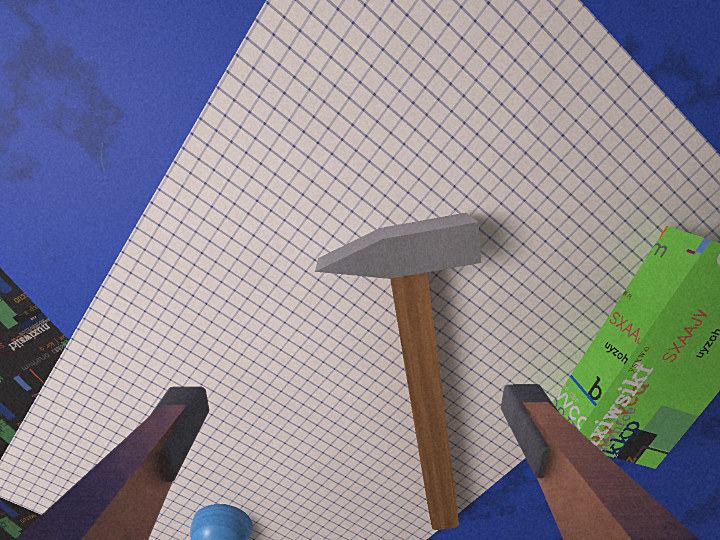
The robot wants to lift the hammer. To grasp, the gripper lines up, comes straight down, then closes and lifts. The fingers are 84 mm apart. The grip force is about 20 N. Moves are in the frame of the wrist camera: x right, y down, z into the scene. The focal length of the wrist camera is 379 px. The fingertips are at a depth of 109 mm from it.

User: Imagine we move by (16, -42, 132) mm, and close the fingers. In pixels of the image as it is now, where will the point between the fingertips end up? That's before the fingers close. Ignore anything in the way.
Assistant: (383, 262)

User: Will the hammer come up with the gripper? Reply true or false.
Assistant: false

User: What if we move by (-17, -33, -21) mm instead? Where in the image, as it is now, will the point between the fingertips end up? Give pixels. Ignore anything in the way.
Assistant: (282, 286)

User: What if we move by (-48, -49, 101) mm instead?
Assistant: (270, 247)

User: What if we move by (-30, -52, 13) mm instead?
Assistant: (263, 223)
